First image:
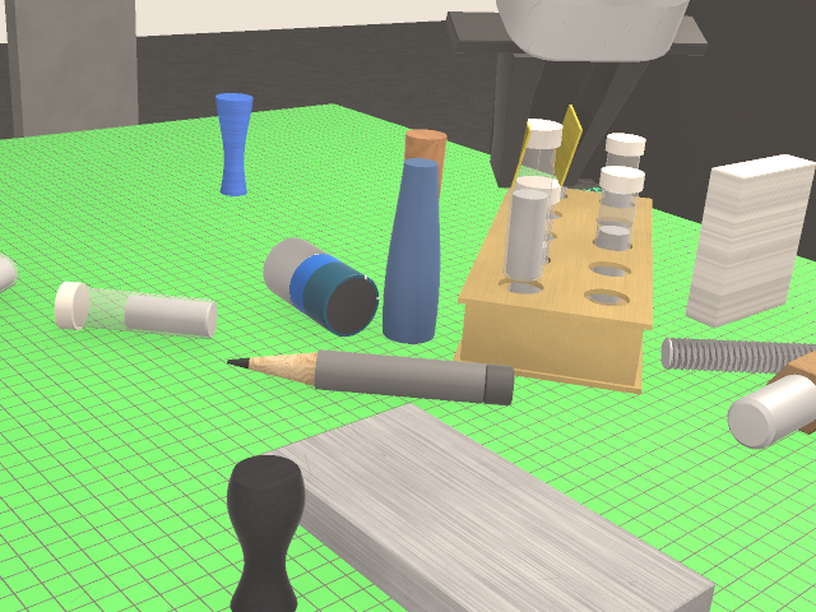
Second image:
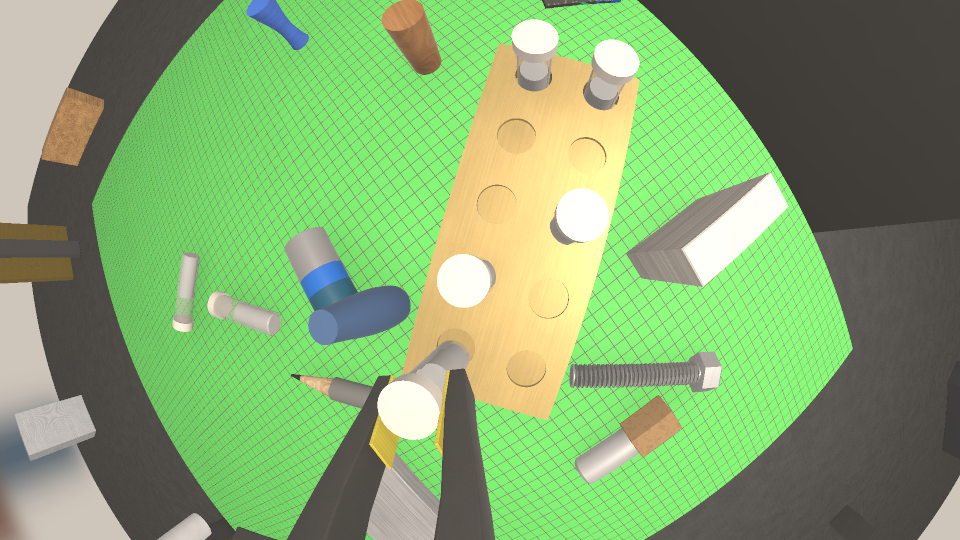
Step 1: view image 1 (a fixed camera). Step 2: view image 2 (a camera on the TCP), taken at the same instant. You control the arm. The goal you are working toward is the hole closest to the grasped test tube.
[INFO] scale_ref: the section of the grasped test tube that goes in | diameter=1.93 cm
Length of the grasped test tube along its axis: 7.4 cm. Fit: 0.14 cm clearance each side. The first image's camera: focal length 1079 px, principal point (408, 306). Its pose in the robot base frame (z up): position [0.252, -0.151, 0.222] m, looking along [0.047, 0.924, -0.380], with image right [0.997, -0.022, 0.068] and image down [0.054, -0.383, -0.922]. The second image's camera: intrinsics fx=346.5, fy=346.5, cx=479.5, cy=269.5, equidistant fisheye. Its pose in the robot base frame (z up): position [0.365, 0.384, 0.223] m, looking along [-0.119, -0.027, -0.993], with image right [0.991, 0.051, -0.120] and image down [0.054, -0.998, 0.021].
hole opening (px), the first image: (520, 285)
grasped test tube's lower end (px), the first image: (522, 275)
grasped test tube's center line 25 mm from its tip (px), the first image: (527, 226)
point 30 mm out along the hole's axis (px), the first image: (527, 226)
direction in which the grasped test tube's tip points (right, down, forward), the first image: [-0.05, 0.92, 0.38]
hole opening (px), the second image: (455, 347)
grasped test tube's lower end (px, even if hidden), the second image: (452, 356)
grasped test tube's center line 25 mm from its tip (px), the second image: (441, 370)
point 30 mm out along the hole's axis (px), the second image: (443, 362)
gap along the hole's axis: 6.4 mm
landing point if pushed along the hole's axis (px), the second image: (454, 353)
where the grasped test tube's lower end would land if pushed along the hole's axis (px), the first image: (521, 288)
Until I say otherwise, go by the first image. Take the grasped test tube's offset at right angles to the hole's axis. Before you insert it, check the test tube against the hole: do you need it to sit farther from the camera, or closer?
Farther
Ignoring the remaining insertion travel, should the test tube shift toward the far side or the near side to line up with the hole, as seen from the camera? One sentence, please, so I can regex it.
It should shift toward the far side.
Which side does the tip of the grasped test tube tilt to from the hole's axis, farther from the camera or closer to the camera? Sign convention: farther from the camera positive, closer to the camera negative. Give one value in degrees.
+0.3
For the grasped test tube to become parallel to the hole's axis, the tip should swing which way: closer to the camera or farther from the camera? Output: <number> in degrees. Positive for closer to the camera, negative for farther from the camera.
+0.3
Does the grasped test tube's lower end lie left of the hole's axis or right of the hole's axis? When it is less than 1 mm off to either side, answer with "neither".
neither
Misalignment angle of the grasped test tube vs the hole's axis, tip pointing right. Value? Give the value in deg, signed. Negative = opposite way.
+1.0
